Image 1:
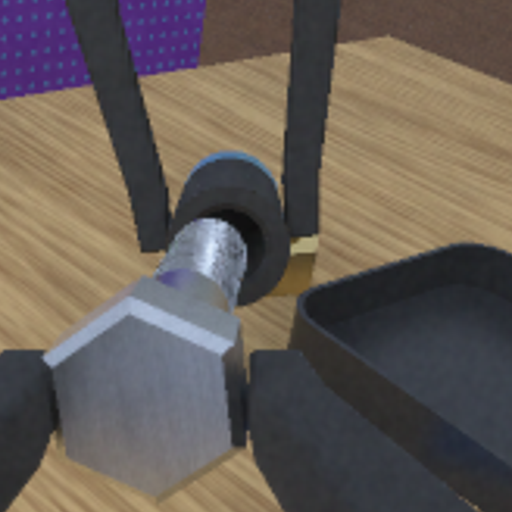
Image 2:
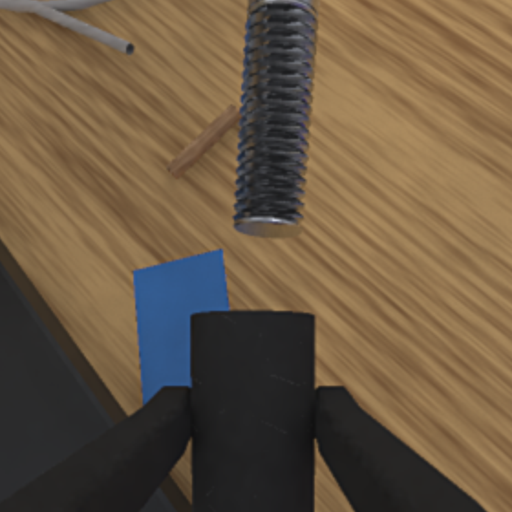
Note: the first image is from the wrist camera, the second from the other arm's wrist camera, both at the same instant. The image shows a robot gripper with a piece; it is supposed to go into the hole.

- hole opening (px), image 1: [227, 248]
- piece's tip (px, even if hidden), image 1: [209, 254]
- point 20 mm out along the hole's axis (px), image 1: [227, 262]
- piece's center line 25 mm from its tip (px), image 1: [199, 277]
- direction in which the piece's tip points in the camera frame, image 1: [0.09, -0.33, 0.94]
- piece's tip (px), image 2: [267, 230]
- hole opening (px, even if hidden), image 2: [253, 315]
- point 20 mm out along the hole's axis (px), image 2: [252, 243]
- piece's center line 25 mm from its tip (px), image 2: [274, 138]
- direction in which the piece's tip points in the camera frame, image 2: [-0.07, 1.00, 0.06]
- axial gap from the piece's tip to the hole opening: 22.8 mm
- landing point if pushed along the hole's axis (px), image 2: [267, 314]
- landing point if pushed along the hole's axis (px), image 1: [212, 238]

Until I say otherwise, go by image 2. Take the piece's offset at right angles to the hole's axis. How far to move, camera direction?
3.4 mm away from the camera.

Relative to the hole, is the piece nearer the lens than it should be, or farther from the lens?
Nearer

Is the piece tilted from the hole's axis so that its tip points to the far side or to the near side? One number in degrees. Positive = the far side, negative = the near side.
-1

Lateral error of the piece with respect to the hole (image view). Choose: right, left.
Right

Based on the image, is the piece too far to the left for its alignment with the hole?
No
